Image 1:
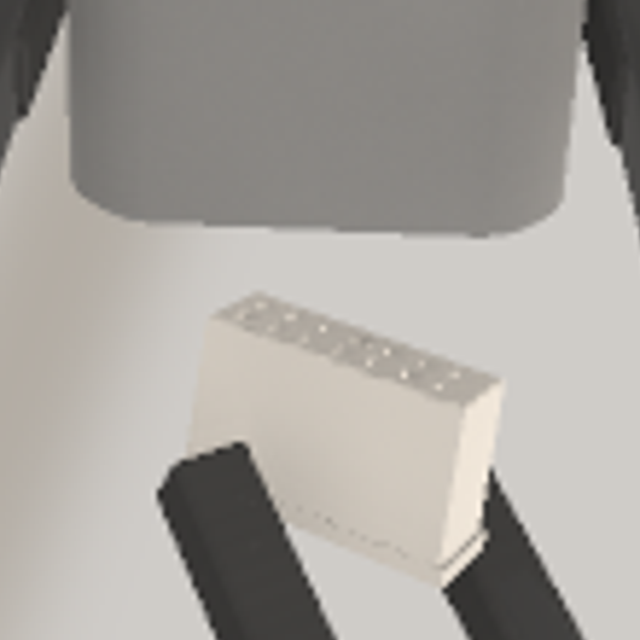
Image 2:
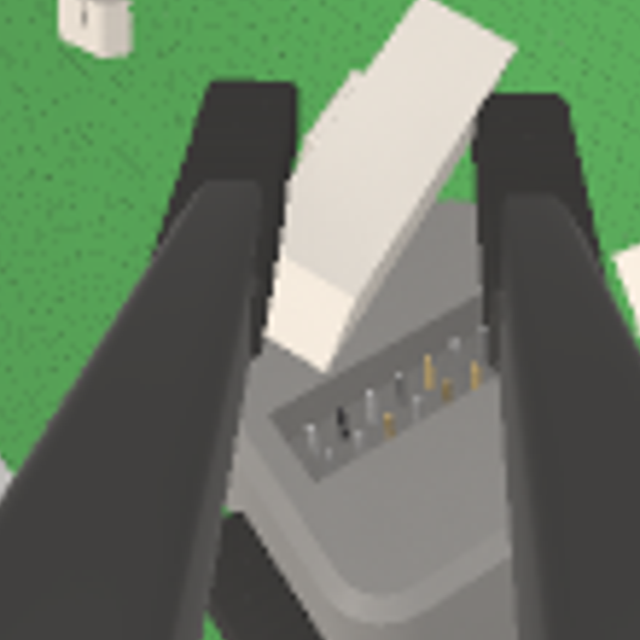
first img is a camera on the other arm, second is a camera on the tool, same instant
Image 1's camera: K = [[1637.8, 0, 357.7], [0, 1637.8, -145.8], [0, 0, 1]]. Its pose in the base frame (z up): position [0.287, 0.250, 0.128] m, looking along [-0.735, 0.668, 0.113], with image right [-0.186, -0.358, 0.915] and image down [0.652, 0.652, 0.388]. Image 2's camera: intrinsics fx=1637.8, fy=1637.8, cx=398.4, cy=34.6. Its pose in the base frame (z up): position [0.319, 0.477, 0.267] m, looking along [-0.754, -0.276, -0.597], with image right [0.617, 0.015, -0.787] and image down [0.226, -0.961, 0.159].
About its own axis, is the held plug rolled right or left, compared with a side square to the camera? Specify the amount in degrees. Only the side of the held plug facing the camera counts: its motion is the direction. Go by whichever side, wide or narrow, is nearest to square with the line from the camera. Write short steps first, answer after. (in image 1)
Across its leading end, its midline runs from [232, 301] to [485, 393]
Square to the camera, that would run from [212, 320] to [497, 371]
So it's rolled about 24° left
Answer: Left, 24 degrees
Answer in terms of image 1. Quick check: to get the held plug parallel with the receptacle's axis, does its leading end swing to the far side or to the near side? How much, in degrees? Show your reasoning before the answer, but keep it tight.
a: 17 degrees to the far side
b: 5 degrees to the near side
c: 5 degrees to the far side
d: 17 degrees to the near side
Leading end at [354, 345]
10 mm back along its center line: [340, 431]
If it were straight, that would be at [350, 416]
The difference has a component of 18.5 px to the near side
At about 6.21 px/mm, that's 18.5 / 6.21 = 3.0 mm
Its back end leans asin(3.0 / 10) = 17° that way, so its leading end points to the far side
Answer: d
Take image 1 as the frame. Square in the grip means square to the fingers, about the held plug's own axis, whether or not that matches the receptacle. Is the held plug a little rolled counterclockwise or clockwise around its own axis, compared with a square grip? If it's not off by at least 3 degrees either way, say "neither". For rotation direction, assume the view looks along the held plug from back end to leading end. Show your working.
Across its leading end, its midline runs from [232, 301] to [485, 393]
Square in the fingers, that would run from [277, 291] to [443, 409]
So it's rolled about 27° clockwise
Answer: Clockwise
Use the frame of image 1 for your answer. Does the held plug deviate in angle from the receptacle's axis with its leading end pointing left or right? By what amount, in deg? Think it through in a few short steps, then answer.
Leading end at [354, 345]
10 mm back along its center line: [340, 431]
If it were straight, that would be at [350, 416]
The difference has a component of 9.1 px left
At about 8.82 px/mm, that's 9.1 / 8.82 = 1.0 mm
Its back end leans asin(1.0 / 10) = 6° that way, so its leading end points right
Answer: Right, 6 degrees
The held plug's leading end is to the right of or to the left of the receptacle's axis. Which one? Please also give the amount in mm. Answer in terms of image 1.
Right, 3.8 mm
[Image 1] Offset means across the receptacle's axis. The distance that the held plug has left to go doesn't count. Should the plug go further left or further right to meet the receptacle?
left
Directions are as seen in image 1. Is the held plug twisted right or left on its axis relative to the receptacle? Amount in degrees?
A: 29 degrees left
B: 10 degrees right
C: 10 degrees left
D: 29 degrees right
A
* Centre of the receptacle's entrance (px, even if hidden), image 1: [332, 101]
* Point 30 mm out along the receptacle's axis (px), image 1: [321, 334]
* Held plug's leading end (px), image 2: [357, 227]
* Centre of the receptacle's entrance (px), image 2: [407, 380]
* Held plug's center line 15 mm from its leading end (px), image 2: [382, 158]
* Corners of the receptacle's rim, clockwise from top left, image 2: [267, 414], [491, 286], [544, 347], [314, 483]
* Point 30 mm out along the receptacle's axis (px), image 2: [390, 225]
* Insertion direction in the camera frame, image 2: [0.06, 0.71, 0.70]
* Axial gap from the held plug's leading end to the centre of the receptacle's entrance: 31.8 mm
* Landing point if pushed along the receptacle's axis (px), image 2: [378, 392]
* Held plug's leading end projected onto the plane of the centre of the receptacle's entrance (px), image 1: [369, 100]
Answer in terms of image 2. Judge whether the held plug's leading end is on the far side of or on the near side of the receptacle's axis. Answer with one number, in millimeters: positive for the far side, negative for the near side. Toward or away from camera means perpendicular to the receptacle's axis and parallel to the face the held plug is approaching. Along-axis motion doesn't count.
-1.2
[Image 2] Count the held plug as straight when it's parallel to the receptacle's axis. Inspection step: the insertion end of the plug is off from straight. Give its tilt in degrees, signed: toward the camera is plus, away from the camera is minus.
-13°
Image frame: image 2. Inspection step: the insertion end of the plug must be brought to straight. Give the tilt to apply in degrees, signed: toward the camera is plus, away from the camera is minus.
13°
